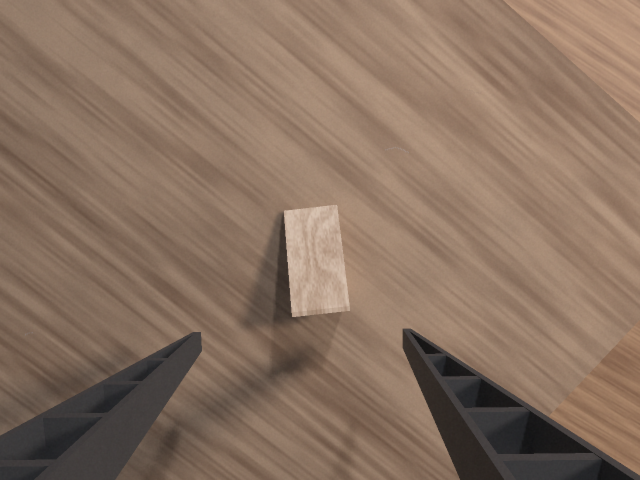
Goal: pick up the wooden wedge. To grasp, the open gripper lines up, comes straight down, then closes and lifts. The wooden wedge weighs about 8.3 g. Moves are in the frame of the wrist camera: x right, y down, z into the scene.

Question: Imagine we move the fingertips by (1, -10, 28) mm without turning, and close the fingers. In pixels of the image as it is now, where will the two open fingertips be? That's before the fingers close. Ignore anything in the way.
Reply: (221, 305) and (392, 302)

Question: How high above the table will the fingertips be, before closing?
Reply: 7 mm

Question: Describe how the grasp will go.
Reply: It's held firmly, and lifts cleanly.
